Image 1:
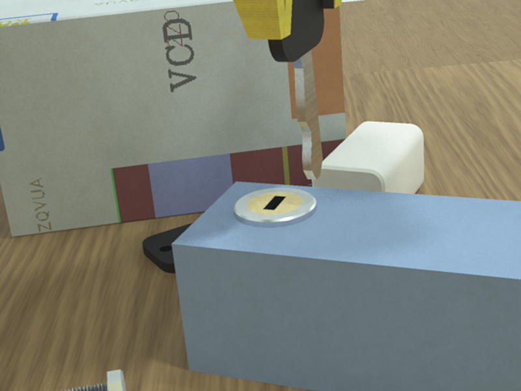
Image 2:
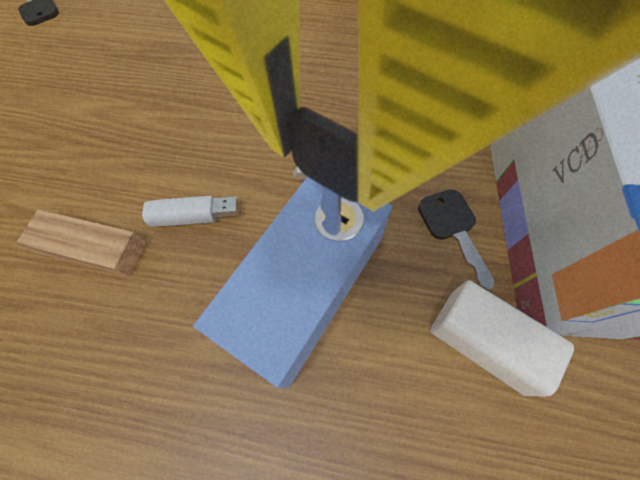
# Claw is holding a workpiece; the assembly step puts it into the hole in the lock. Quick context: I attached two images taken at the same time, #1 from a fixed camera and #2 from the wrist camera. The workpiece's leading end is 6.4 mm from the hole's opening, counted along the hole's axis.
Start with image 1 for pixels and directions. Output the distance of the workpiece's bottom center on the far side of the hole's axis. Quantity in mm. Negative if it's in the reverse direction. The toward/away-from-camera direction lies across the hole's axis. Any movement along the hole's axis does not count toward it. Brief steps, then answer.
Image 1: bottom at (313, 177), hole at (274, 203)
Image 2: bottom at (330, 231), hole at (339, 217)
Let g be the gap along the axis, d the offset away from image 1's camera, and s the offset to the right in image 1
s ≈ 9.6 mm
In image 1 it looks 5.1 mm out along the axis: 0.92 g + 0.4 d - 0.01 s = 5.1
In image 2 it looks -3.0 mm across the axis (right is positive): 0.99 d - 0.13 s = -3.0
Solving: g = 6.4 mm, d = -1.8 mm
Final answer: -1.8
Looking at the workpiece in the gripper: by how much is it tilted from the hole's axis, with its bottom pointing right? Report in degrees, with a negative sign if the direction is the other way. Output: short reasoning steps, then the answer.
Bottom at (313, 177)
30 mm back along its center line: (299, 51)
If it were straight, that would be at (305, 50)
The difference has a component of 5.5 px left
At about 4.58 px/mm, that's 5.5 / 4.58 = 1.2 mm
Its back end leans asin(1.2 / 30) = 2° that way, so its bottom points right
Final answer: 2
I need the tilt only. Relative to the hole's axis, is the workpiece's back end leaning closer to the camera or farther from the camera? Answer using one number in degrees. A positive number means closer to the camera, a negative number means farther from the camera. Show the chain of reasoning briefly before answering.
Bottom at (313, 177)
30 mm back along its center line: (299, 51)
If it were straight, that would be at (305, 50)
The difference has a component of 0.5 px closer to the camera
At about 1.1 px/mm, that's 0.5 / 1.1 = 0.5 mm
Its back end leans asin(0.5 / 30) = 1° that way, so its bottom points farther from the camera
Final answer: 1
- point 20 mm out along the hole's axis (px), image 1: (267, 122)
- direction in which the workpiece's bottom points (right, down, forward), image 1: [0.13, 0.91, 0.40]
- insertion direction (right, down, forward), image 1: [0.09, 0.92, 0.39]
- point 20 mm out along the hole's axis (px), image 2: (340, 190)
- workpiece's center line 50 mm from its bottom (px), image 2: (328, 134)
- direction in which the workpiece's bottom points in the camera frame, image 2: [0.04, 0.44, 0.90]
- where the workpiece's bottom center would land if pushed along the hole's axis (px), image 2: (330, 238)
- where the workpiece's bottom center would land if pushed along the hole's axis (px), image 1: (315, 202)
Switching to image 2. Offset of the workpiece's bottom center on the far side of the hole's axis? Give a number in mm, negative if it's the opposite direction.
-9.2
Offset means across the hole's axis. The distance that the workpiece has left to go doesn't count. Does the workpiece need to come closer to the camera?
No.
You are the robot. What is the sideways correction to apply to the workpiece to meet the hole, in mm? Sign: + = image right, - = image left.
+3.2 mm
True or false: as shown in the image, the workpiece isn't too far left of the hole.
False
